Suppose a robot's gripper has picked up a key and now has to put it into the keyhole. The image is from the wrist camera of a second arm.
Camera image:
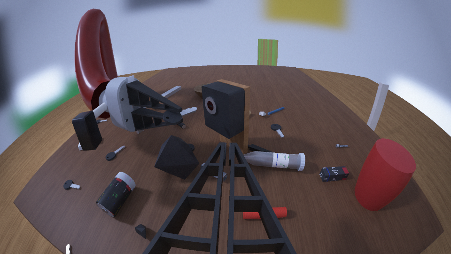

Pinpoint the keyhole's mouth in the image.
(210, 105)
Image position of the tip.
(196, 108)
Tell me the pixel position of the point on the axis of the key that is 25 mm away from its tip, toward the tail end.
(181, 113)
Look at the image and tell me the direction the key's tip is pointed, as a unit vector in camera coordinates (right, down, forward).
[0.65, -0.35, 0.67]
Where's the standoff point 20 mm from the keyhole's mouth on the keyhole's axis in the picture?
(199, 110)
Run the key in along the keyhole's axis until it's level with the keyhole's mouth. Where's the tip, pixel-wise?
(210, 102)
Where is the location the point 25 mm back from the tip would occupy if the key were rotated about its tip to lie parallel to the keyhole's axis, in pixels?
(180, 114)
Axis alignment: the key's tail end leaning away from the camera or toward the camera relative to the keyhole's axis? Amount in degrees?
Toward, 7°
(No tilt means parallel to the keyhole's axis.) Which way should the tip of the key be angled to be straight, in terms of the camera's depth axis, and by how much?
Toward the camera, 7°
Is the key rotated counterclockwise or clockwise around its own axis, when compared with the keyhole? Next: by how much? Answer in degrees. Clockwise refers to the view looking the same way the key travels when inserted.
Hard to tell from this view: somewhere between 48° clockwise and 24° counterclockwise. A closer look or another angle would help.
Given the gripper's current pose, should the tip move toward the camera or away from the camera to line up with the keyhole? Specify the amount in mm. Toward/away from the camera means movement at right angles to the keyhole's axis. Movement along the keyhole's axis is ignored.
Hard to tell from this view: probably between 3.0 mm toward and 9.0 mm away. A closer look or another angle would help.
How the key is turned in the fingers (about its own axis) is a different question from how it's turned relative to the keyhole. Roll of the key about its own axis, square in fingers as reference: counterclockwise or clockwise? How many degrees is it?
Hard to tell from this view: probably between 80° clockwise and 9° clockwise. A closer look or another angle would help.
